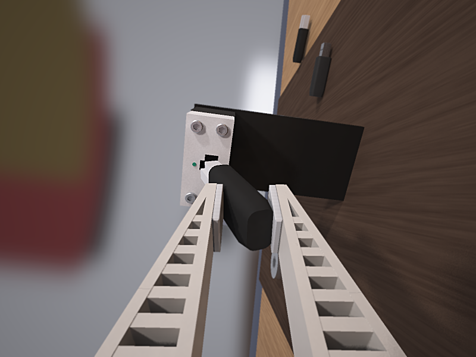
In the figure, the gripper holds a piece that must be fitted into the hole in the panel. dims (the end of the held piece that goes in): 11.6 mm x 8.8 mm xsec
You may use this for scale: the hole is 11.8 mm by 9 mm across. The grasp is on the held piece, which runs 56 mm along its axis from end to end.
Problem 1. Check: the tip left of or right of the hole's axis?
right
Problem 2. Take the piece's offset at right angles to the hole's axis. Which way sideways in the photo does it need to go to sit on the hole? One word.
left
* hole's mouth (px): (210, 166)
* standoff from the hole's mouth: 5.9 mm
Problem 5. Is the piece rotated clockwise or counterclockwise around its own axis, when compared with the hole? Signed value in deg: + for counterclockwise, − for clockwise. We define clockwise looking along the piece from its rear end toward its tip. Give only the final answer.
7
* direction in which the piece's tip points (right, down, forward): [-0.36, -0.35, 0.86]
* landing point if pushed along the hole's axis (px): (212, 168)
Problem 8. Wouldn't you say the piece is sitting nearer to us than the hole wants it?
No
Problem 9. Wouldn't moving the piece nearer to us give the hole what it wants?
Yes
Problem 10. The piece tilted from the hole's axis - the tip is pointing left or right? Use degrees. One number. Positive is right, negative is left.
-20
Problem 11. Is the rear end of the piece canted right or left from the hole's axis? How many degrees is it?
right, 20 degrees
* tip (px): (211, 172)
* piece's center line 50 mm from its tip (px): (252, 221)
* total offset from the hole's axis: 1.5 mm
